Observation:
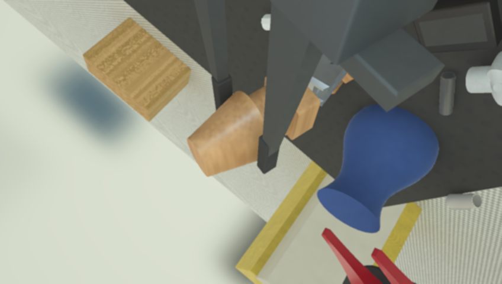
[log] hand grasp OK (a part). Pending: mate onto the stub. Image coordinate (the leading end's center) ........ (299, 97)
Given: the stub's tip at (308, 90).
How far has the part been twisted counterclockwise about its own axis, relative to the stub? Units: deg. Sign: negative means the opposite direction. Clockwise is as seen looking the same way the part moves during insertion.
+1
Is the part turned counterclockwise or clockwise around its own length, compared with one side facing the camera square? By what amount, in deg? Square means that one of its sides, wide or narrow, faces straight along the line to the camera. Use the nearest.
25° counterclockwise
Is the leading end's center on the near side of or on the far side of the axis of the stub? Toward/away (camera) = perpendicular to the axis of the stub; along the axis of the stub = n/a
near side
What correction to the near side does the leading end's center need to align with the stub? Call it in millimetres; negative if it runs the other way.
-9.8
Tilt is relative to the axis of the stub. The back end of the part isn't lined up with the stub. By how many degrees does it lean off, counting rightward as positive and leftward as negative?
-18°
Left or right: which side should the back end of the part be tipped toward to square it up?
Right
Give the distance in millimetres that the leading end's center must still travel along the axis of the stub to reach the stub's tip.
13.5 mm
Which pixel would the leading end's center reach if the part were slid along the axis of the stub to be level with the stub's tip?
(313, 80)
